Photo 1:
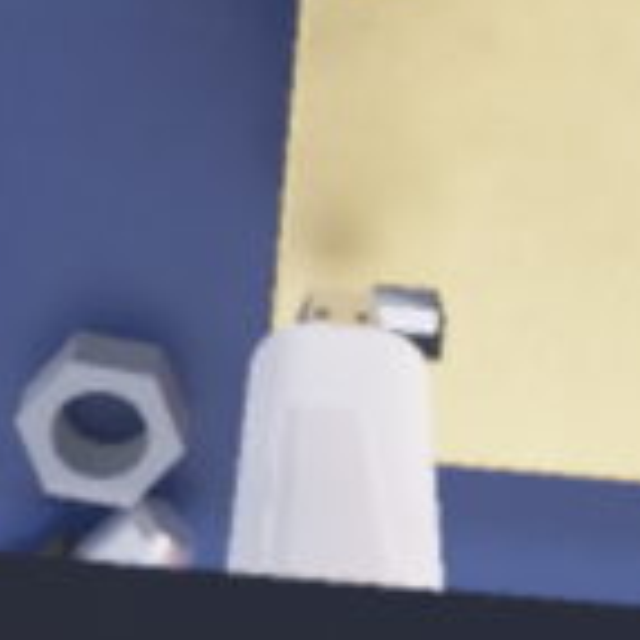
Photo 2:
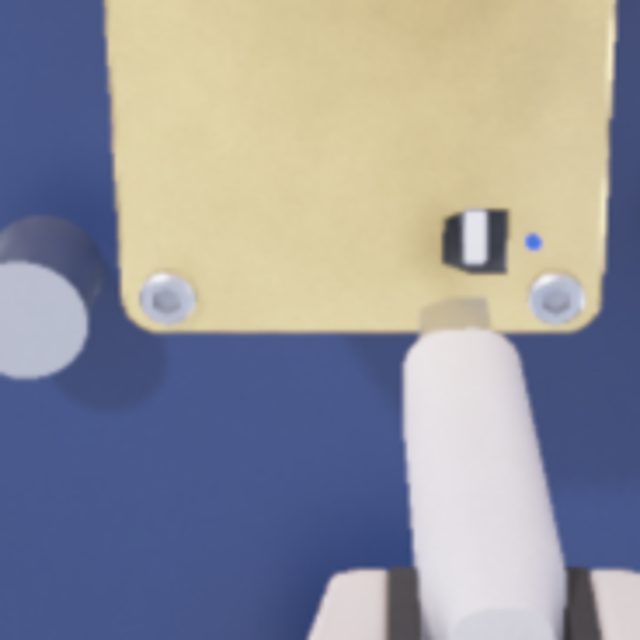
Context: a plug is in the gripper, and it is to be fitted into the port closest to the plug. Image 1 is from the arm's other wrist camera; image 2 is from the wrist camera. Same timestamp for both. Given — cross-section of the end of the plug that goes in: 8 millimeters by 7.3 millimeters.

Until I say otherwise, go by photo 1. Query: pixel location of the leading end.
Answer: [338, 325]

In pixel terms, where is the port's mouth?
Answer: [402, 322]

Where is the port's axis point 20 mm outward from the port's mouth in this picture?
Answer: [408, 414]

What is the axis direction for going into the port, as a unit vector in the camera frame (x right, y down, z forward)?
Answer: [0.00, -0.33, 0.94]

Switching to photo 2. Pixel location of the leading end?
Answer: [452, 329]

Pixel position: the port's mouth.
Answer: [475, 241]

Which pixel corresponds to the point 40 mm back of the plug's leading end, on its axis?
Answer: [487, 572]

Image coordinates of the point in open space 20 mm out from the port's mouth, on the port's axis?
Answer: [485, 332]

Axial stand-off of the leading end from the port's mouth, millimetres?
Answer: 8.7 mm

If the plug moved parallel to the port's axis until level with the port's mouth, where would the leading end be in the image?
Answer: [450, 290]

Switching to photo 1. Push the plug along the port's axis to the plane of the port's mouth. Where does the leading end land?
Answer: [339, 289]

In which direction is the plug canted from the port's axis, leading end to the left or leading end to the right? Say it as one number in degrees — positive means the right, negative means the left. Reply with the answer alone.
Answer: 0

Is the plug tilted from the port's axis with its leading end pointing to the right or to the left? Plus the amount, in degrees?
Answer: 0 degrees

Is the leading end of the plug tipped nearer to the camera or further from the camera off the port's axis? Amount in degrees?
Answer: nearer, 2 degrees

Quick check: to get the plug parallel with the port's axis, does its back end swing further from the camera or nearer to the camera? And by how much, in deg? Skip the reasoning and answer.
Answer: nearer, 2 degrees

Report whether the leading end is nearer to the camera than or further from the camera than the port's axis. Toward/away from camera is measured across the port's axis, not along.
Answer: nearer

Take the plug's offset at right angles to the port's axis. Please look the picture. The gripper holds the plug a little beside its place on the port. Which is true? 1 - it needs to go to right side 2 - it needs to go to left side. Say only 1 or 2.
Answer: 1

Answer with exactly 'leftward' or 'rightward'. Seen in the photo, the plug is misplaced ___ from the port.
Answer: leftward
